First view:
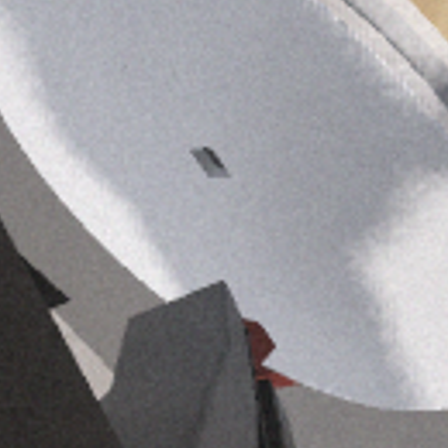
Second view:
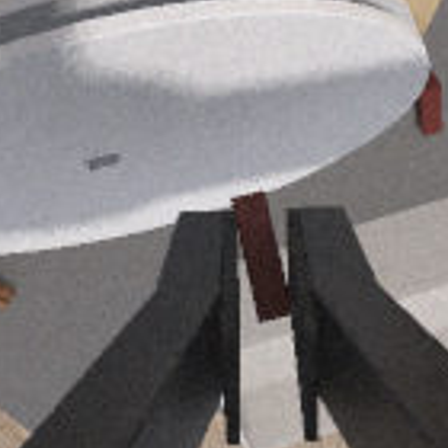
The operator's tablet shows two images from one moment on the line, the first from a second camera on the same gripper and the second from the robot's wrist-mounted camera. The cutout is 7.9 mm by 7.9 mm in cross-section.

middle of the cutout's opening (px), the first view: (209, 164)
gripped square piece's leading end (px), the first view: (257, 332)
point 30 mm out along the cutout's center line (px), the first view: (113, 268)
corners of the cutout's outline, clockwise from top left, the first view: (187, 150), (210, 148), (232, 178), (208, 179)
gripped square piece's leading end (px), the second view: (247, 196)
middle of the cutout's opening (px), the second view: (103, 161)
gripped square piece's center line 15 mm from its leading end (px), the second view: (264, 267)
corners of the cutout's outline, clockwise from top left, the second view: (82, 161), (117, 152), (123, 162), (89, 171)
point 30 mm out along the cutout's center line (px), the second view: (131, 293)
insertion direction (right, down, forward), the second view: [-0.27, -0.90, 0.34]
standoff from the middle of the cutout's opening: 18.4 mm
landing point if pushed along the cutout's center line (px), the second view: (225, 117)
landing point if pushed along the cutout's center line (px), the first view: (308, 266)
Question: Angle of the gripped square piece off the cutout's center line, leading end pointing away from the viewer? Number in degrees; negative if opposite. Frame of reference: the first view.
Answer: -2
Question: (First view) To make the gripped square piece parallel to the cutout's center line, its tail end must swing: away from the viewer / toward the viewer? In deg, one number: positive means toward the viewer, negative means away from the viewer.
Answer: 2
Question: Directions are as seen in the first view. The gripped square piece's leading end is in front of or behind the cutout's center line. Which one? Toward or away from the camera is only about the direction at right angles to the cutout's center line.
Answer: behind
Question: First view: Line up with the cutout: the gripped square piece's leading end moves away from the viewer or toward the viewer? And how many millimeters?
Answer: toward, 7.1 mm
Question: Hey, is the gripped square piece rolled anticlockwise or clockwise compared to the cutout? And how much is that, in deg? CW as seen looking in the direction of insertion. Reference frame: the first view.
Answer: Can't tell exactly from this view: somewhere between 32° clockwise and 4° anticlockwise. A closer look or another angle would help.
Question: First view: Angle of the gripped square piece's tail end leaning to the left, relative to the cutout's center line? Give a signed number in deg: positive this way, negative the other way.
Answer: 4
